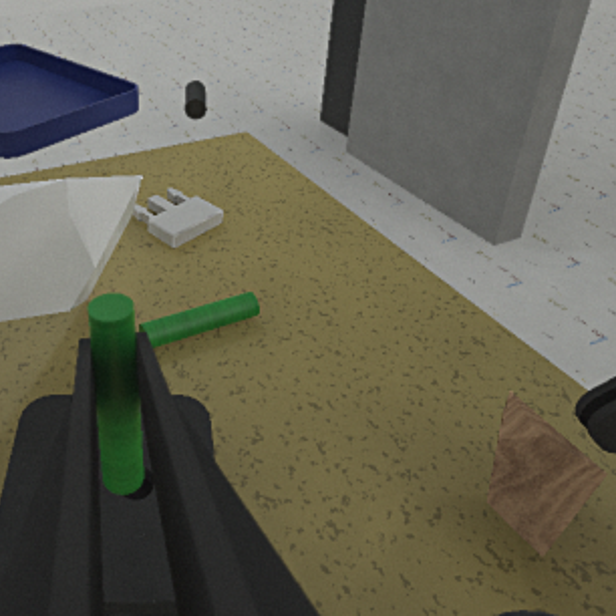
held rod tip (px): (123,475)
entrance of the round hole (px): (135,482)
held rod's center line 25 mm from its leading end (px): (117,397)
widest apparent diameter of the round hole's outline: 37 px
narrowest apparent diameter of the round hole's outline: 35 px
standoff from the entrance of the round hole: 22 mm
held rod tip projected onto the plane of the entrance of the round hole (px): (126,529)
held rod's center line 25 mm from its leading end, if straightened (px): (119,405)

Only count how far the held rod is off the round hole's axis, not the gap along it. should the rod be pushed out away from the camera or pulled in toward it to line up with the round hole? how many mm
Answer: pushed out away from the camera, 13 mm

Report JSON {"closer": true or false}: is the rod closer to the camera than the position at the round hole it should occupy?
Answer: {"closer": true}

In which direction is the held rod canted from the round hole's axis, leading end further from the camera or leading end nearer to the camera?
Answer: nearer

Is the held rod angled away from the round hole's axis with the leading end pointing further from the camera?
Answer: no

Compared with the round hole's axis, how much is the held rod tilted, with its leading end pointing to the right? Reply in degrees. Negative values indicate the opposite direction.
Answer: 1

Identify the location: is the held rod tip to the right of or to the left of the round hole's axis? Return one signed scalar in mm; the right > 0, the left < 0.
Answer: -3

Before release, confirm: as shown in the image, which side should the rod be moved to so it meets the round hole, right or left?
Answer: Right
